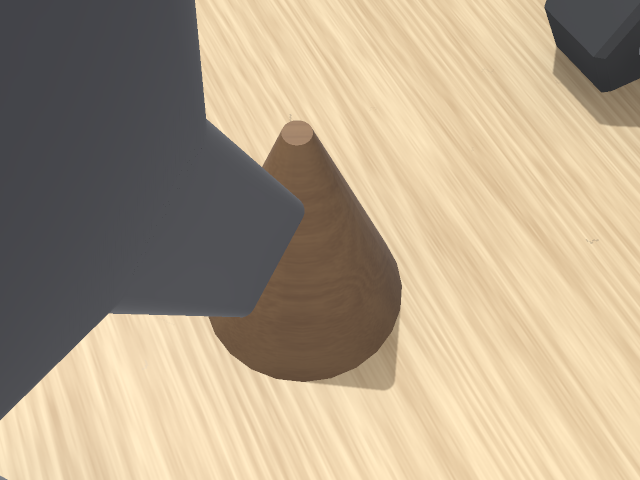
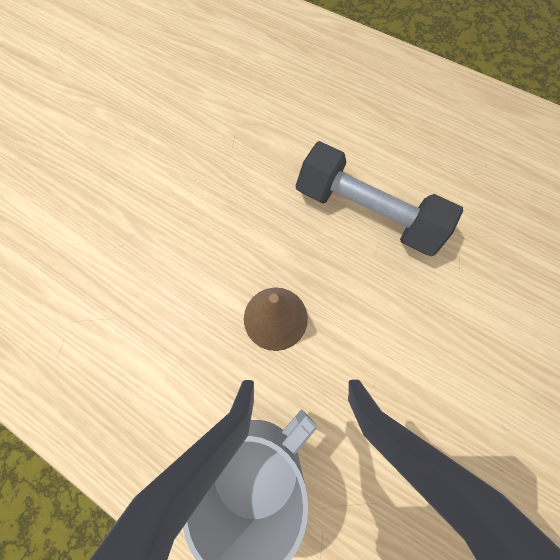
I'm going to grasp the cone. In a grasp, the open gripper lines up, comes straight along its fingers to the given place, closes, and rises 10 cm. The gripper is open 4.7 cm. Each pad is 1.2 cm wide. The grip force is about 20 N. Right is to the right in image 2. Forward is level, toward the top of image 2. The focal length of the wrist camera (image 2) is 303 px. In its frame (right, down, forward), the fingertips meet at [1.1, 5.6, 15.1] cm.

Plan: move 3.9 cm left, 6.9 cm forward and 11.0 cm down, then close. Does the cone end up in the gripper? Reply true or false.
false

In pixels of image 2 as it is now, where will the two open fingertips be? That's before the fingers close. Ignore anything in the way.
[223, 306] and [274, 306]
